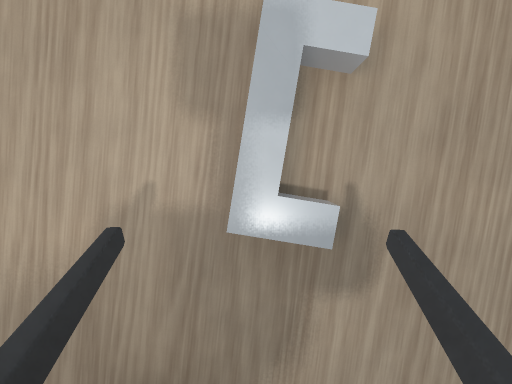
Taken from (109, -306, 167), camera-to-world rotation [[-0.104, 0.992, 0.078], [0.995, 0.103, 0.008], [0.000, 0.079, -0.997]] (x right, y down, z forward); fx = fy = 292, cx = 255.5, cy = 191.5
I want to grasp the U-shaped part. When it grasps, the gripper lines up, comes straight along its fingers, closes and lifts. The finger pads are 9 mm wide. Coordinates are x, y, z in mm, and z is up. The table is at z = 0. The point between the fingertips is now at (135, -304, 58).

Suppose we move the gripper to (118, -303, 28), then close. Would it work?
No

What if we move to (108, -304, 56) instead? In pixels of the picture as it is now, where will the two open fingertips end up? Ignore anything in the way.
(130, 165) and (394, 168)
